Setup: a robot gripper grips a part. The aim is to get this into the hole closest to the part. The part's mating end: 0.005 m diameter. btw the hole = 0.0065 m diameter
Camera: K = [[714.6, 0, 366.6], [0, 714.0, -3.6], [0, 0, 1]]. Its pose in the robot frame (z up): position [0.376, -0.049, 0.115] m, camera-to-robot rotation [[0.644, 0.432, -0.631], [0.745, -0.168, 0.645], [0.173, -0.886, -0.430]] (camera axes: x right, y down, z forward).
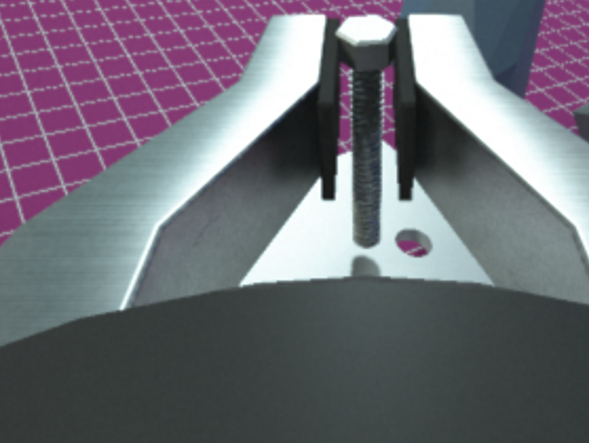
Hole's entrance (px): (413, 242)
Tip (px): (366, 238)
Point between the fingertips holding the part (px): (367, 60)
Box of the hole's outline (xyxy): [395, 228, 432, 257]
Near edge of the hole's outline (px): (410, 256)
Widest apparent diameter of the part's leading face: 29 px
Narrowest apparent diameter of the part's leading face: 22 px
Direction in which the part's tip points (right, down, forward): [0.00, 0.90, 0.44]
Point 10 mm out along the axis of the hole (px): (425, 197)
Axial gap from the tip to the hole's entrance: 2.5 mm
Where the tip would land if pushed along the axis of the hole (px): (364, 249)

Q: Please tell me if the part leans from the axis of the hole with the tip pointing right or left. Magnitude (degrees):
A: 9.7 deg right

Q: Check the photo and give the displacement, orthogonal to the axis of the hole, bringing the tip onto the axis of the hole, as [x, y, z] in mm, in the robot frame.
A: [3.3, 8.5, 0.0]

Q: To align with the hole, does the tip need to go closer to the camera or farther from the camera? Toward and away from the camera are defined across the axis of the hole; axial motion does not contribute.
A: Farther

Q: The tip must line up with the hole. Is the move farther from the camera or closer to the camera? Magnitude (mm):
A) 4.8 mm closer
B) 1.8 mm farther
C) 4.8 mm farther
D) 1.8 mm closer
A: C

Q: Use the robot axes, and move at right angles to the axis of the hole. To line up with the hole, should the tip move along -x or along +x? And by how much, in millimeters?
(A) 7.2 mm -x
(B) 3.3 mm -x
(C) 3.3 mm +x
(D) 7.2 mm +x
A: C

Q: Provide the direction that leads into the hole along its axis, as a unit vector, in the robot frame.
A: [0.00, 0.00, -1.00]

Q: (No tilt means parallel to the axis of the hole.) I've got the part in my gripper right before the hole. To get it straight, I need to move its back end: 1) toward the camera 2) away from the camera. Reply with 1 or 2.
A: 2

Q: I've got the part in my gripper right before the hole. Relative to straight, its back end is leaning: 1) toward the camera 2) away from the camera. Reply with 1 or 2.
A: 1

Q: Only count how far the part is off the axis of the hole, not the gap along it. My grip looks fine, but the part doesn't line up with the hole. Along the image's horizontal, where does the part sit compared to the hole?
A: To the left of it.

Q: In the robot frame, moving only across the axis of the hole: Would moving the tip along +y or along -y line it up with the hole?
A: +y

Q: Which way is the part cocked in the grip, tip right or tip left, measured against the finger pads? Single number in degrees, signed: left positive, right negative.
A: 0.0
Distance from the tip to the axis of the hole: 9.1 mm
